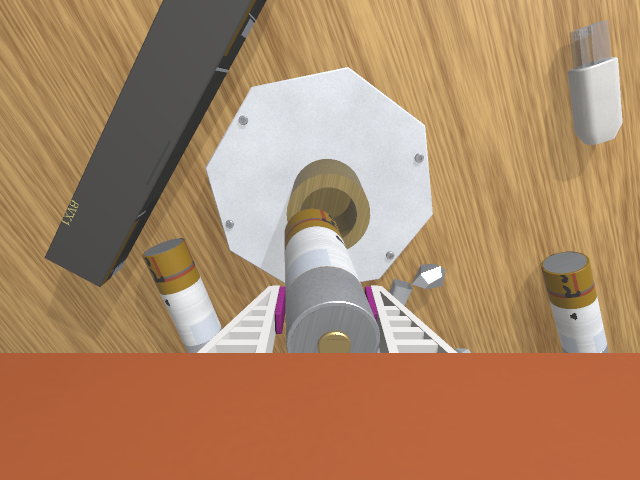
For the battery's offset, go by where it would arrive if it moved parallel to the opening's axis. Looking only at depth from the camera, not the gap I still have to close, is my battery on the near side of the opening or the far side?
It's on the far side.
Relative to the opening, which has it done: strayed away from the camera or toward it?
away
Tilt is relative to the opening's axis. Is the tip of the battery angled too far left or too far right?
Too far left
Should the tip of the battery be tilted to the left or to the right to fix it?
The tip should be tilted to the right.
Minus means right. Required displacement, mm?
-6.6 mm
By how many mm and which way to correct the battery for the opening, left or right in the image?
6.6 mm right
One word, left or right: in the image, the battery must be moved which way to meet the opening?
right
